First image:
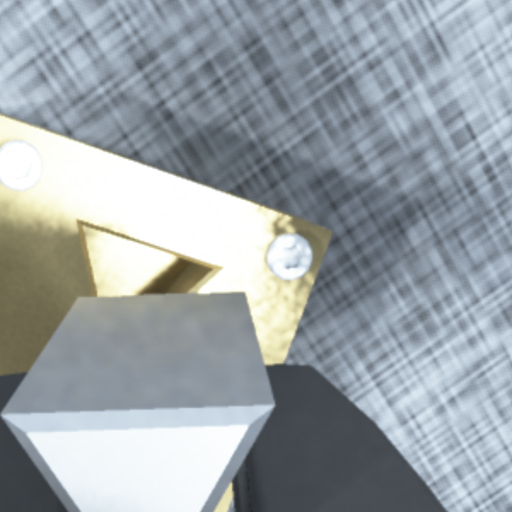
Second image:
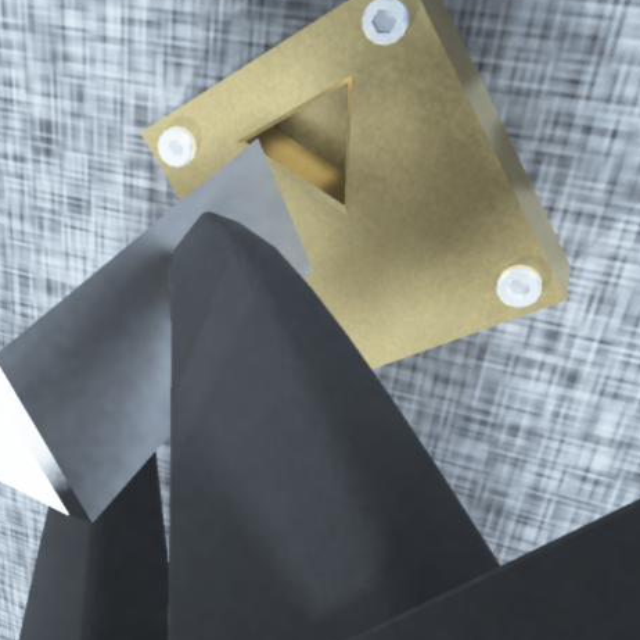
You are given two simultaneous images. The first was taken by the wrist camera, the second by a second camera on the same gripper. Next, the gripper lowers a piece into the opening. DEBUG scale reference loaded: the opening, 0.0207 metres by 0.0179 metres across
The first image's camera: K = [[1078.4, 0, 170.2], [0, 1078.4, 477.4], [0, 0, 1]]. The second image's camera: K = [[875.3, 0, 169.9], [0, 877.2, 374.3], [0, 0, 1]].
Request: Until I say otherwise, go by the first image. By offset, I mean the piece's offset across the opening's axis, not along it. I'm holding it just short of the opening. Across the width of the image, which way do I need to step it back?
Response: To the right.
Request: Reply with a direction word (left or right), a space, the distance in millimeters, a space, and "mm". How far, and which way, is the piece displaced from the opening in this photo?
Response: left 0.7 mm
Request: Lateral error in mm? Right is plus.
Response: -0.7 mm
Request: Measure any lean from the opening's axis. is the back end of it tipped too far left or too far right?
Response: left
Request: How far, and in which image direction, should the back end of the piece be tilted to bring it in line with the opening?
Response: 10.9° to the right
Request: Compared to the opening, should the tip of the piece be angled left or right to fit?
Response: Left.
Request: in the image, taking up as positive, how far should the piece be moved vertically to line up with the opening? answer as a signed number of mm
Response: +1.0 mm
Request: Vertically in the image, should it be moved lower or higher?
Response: Higher
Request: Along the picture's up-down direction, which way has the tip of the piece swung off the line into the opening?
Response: Downward
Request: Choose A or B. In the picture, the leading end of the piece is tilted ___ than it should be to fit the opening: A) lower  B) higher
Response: A
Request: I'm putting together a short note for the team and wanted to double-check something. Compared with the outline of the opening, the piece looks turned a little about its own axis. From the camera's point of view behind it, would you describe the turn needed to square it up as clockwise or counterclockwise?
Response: Clockwise
